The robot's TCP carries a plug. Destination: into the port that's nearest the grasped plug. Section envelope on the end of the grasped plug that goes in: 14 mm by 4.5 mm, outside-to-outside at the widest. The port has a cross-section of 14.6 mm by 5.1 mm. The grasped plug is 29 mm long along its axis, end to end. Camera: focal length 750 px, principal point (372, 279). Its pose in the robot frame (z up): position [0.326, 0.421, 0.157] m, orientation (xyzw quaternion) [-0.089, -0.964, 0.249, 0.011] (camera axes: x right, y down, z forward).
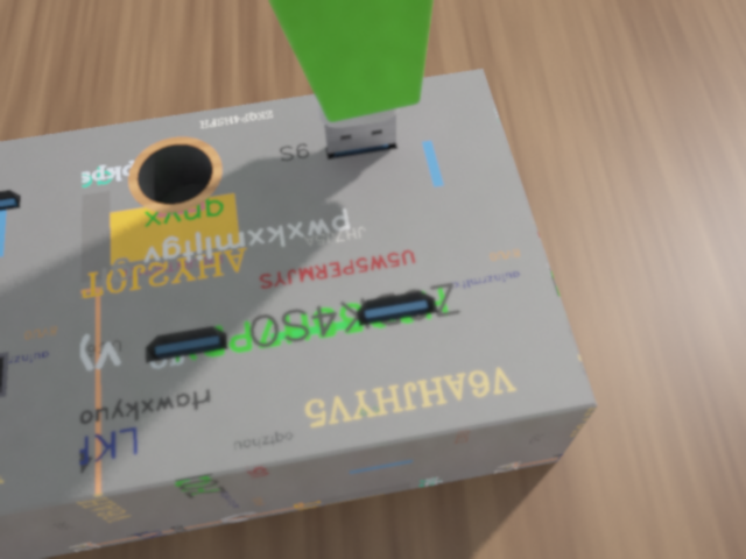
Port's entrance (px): (360, 144)
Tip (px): (360, 139)
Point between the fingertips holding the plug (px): (365, 76)
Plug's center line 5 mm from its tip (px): (359, 123)
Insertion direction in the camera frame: [0.02, 0.48, 0.88]
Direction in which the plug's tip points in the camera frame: [0.02, 0.48, 0.88]
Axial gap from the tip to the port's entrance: 1.6 mm
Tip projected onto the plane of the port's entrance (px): (360, 144)
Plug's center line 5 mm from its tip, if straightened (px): (359, 123)

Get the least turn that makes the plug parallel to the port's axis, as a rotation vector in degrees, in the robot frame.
[0, 0, 0]

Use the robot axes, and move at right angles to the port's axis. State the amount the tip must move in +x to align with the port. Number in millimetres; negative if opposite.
0.0

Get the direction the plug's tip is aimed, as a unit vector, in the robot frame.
[0.00, 0.00, -1.00]

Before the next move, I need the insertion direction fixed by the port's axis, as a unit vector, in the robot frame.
[0.00, 0.00, -1.00]

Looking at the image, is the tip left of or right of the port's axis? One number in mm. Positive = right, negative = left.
0.0
